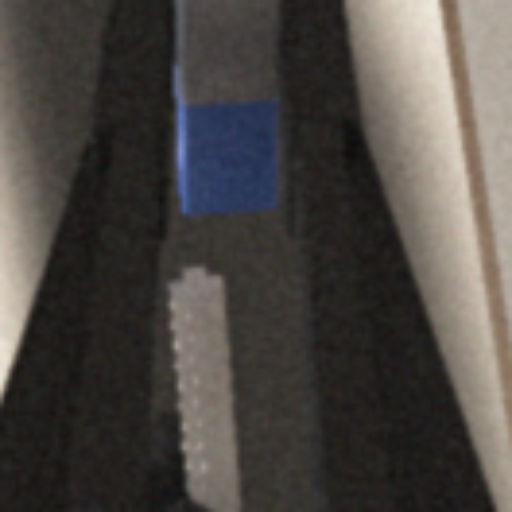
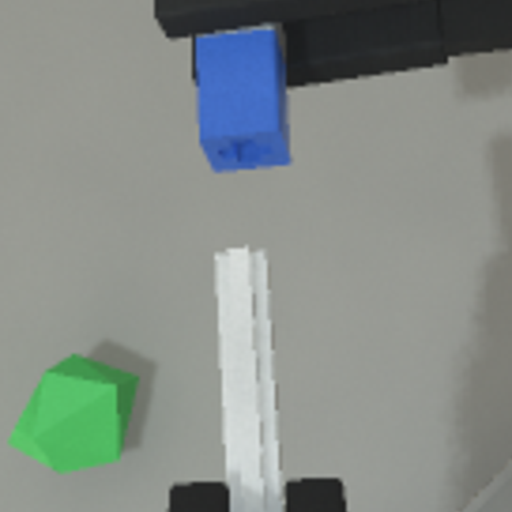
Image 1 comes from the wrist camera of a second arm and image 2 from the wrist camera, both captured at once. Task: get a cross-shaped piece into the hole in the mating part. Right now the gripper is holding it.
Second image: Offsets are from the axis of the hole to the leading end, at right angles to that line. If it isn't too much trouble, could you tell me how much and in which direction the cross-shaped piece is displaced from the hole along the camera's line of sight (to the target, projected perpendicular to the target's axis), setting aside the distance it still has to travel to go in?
4 mm toward the camera
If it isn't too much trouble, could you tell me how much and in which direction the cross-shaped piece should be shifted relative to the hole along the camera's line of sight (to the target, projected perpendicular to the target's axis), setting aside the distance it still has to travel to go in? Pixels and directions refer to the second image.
4 mm away from the camera
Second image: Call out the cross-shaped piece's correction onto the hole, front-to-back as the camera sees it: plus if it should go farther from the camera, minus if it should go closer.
+4 mm
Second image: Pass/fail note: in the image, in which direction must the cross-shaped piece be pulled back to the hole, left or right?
Right
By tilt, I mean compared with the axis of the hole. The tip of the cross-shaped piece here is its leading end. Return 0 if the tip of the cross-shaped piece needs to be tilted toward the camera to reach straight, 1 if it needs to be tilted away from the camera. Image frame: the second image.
1
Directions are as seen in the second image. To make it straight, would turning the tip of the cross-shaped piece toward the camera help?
No
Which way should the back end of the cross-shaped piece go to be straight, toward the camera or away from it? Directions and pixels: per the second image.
Toward the camera, by 3°.
